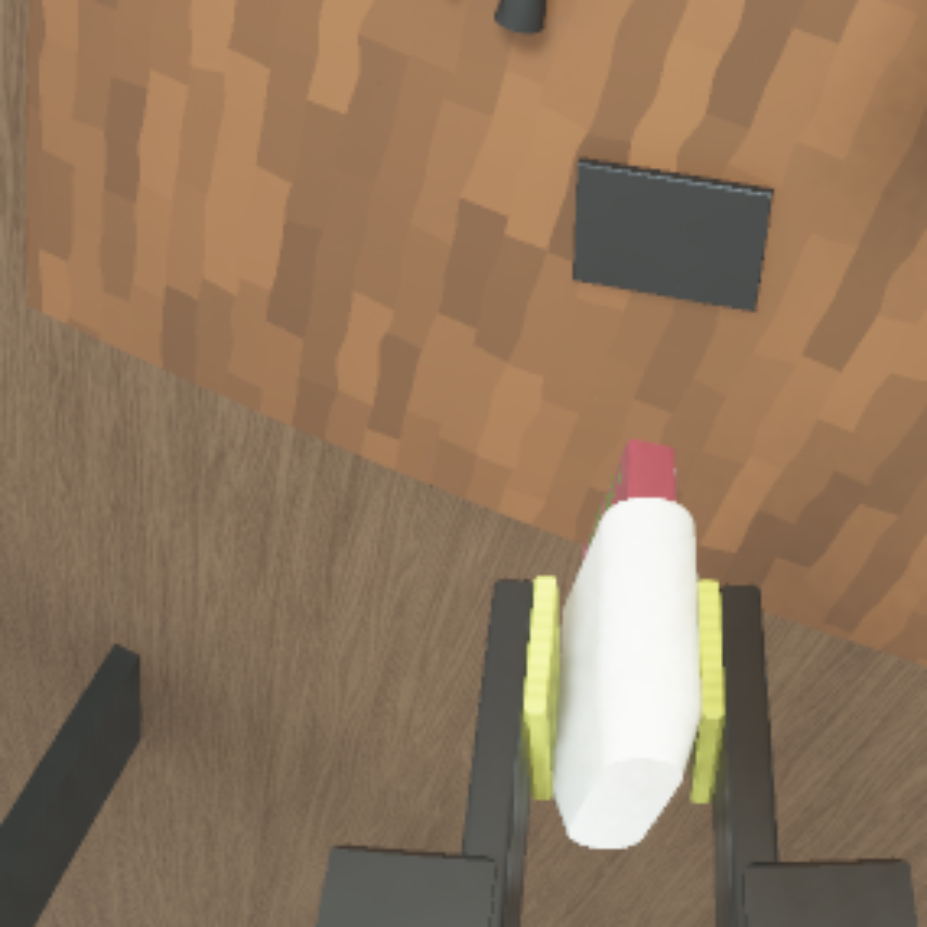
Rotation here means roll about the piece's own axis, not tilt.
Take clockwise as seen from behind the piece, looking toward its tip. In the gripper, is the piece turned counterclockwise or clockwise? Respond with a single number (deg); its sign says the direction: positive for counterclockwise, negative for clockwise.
-15.7

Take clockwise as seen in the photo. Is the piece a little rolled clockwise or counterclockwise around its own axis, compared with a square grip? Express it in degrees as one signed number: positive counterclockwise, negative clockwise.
-15.7

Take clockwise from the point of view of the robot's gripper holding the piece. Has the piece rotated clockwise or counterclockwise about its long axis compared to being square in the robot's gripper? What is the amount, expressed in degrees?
15.7 degrees clockwise

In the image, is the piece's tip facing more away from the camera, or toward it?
away
